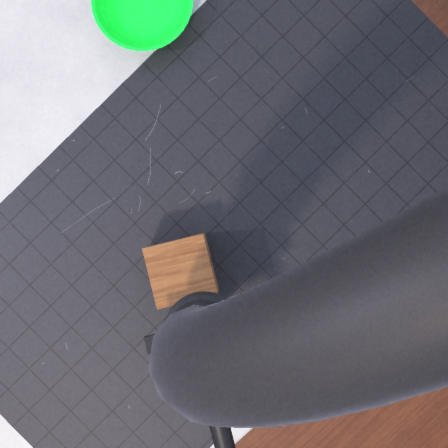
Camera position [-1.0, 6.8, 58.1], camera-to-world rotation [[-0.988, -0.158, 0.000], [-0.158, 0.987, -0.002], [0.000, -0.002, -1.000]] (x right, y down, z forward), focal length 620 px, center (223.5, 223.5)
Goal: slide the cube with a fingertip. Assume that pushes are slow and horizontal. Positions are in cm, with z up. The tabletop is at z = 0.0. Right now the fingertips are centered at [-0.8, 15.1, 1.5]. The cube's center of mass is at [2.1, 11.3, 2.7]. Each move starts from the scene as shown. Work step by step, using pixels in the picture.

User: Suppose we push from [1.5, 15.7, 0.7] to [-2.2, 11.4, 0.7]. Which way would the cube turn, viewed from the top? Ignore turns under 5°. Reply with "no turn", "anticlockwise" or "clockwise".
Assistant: Center of mass: [182, 269]
Path: [182, 316] to [229, 276]
Looking along the push, its line passes 3.4 cm right of the center of mass.
Pushing on the right turns it counterclockwise.
Answer: anticlockwise

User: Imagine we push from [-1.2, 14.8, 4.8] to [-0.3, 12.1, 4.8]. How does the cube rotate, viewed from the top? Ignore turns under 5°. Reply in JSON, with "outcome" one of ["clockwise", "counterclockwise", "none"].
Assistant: Center of mass: [182, 269]
Path: [211, 317] to [206, 285]
Looking along the push, its line passes 2.0 cm right of the center of mass.
Pushing on the right turns it counterclockwise.
Answer: {"outcome": "counterclockwise"}

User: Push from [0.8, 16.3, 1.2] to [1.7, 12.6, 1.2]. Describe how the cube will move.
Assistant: Center of mass: [182, 269]
Path: [189, 324] to [185, 282]
Looking along the push, its line passes 0.1 cm right of the center of mass.
That leaves almost no lever to turn it.
Answer: It slides along with almost no turn.
